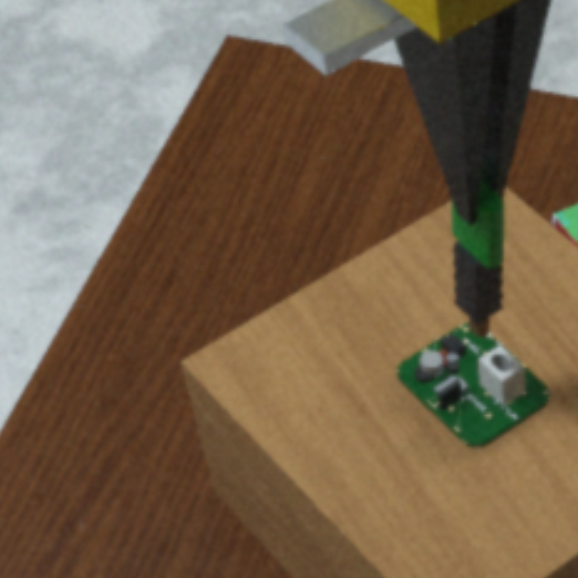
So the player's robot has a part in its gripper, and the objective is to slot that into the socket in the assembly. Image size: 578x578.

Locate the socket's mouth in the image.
(501, 362)
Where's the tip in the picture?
(478, 329)
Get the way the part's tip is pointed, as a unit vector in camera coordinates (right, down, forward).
[-0.02, 0.59, 0.81]
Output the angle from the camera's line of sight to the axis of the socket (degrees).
40°
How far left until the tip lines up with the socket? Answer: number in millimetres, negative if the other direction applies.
-7
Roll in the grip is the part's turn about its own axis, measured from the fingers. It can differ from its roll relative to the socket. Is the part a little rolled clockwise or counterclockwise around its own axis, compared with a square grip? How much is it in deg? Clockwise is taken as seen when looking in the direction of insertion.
Unclear from this view: probably between 26° clockwise and 6° counterclockwise. A closer look or another angle would help.
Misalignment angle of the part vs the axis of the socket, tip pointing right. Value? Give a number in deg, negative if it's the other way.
-1
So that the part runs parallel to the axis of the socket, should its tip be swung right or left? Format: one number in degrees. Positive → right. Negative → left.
1
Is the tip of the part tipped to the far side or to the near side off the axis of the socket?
Far side
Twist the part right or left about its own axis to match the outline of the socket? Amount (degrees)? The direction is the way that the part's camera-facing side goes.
Unclear from this view: somewhere between 25° left and 7° right. I'd look again from closer, or from another side.
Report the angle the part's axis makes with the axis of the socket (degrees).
3°
